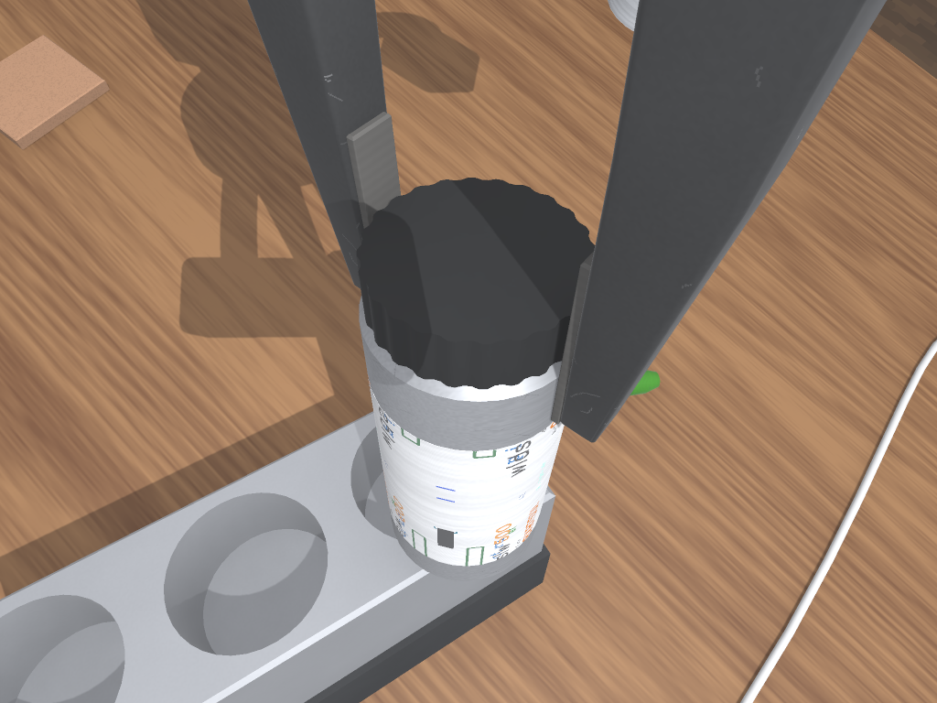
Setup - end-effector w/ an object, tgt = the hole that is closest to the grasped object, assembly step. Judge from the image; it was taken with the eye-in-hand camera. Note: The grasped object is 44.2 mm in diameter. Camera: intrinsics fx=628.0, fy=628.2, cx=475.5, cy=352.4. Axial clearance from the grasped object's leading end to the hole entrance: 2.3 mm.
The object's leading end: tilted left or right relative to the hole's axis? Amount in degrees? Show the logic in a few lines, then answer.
Leading end at (464, 510)
50 mm back along its center line: (469, 422)
If it were straight, that would be at (461, 431)
The difference has a component of 8.9 px right
At about 4.14 px/mm, that's 8.9 / 4.14 = 2.1 mm
Its tail end leans asin(2.1 / 50) = 2° that way, so its leading end points left
Final answer: left, 2 degrees
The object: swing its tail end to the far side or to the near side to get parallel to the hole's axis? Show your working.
Leading end at (464, 510)
50 mm back along its center line: (469, 422)
If it were straight, that would be at (461, 431)
The difference has a component of 8.3 px to the far side
At about 3.65 px/mm, that's 8.3 / 3.65 = 2.3 mm
Its tail end leans asin(2.3 / 50) = 3° that way, so its leading end points to the near side
Final answer: near side
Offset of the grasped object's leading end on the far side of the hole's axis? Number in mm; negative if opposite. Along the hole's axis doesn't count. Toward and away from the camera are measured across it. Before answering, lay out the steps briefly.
Leading end at (464, 510), hole at (424, 470)
Gap along the axis ≈ 2.3 mm
Pushed straight in, it lands at (464, 513)
Its miss has a component of 47.3 px to the near side
Scale that way ≈ 2.98 px/mm
Offset = 47.3 / 2.98 = 15.9 mm
Final answer: -15.9
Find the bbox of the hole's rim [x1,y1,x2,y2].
[350, 408, 496, 542]
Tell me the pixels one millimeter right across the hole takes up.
3.1
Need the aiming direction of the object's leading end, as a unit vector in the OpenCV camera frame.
[-0.04, 0.62, 0.78]
